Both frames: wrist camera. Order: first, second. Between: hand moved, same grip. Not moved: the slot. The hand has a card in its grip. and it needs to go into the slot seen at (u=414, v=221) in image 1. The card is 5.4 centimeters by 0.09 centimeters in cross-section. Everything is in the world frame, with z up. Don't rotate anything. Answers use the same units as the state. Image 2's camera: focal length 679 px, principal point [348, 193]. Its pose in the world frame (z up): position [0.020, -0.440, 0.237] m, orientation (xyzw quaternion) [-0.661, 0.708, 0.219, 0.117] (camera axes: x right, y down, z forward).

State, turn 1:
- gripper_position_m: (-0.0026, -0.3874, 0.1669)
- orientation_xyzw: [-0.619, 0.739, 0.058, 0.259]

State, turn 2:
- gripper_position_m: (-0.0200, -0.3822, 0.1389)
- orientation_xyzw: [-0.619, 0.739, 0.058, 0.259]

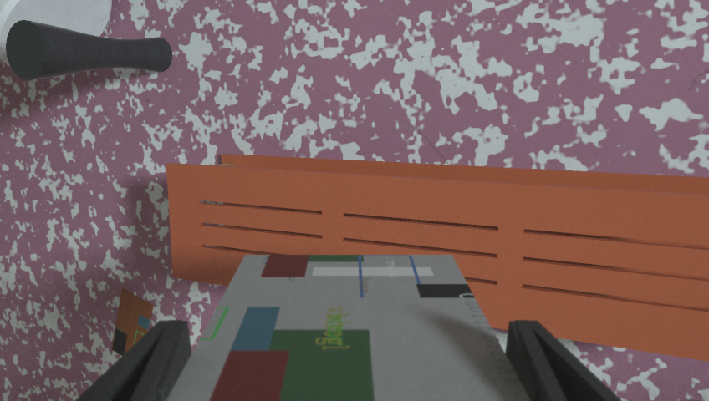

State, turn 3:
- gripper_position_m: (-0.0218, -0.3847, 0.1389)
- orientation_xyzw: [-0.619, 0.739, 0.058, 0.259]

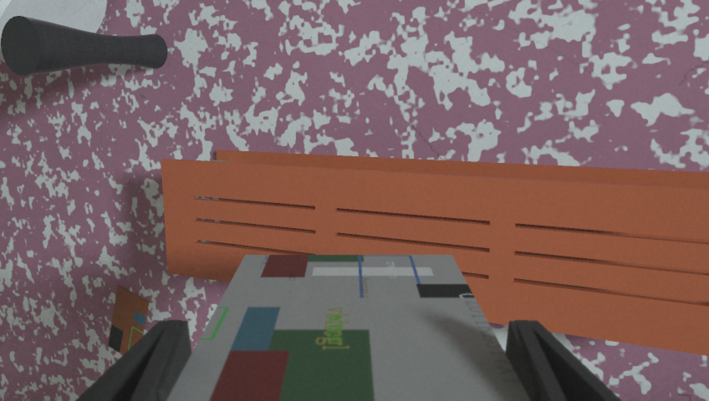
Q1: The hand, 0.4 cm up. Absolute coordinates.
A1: (-0.0218, -0.3847, 0.1429)
